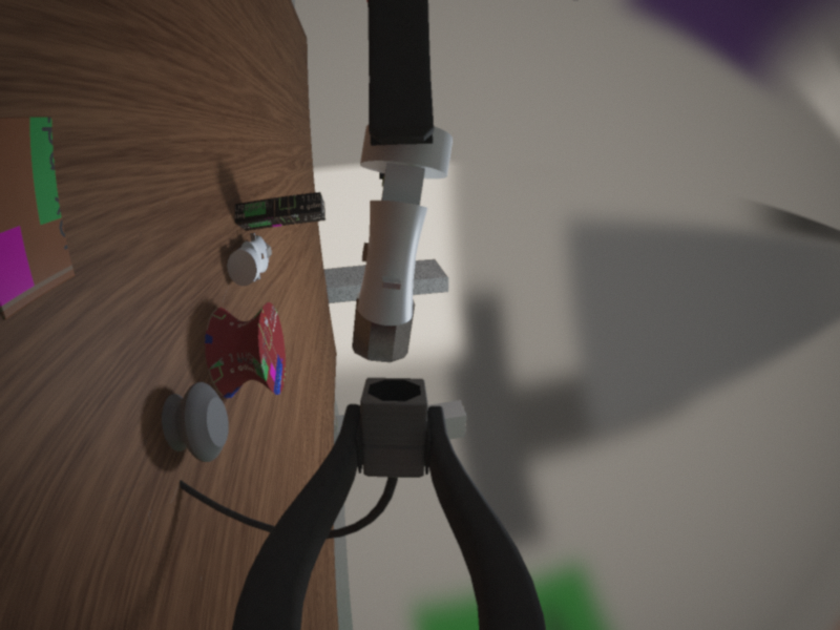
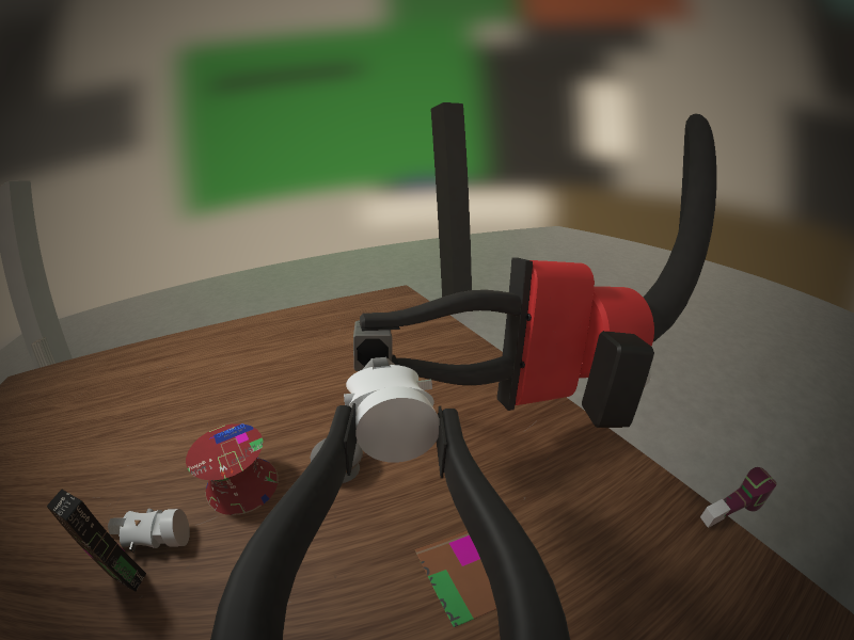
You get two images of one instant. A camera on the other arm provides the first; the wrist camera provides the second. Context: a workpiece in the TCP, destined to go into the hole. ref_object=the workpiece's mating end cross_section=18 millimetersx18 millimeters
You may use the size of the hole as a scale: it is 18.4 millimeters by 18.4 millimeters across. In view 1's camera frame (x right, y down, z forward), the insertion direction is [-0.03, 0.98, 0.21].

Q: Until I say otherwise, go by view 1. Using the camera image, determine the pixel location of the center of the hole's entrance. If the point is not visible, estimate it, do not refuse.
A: (394, 389)

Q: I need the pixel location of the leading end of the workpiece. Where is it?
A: (379, 351)

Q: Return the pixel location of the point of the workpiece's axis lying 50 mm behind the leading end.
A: (399, 195)

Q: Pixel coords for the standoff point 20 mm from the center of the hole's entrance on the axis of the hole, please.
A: (395, 335)

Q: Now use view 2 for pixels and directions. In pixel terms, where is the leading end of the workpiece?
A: (379, 372)

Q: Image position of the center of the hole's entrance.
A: (372, 353)

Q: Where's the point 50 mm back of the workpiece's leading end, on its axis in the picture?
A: (391, 409)

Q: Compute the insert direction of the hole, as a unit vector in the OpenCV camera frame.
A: [-0.15, -0.27, 0.95]

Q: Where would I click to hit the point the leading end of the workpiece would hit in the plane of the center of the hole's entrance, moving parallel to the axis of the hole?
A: (378, 361)

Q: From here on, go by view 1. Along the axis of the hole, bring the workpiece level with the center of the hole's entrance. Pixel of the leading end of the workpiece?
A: (379, 393)

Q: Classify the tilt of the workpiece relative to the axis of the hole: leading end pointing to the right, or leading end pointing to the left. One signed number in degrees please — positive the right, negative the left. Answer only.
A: -6

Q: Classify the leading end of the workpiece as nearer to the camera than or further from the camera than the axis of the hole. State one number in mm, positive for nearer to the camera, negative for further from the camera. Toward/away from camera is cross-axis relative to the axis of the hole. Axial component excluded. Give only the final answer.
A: 3.3

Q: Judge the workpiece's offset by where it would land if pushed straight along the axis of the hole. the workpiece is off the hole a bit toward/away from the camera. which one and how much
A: toward, 3.3 mm

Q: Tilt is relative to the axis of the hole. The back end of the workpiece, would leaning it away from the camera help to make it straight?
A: Yes

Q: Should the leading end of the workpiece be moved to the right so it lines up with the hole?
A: yes

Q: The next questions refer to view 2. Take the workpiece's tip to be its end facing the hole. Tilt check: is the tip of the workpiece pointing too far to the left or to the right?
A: left

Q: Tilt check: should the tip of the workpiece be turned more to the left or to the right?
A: right
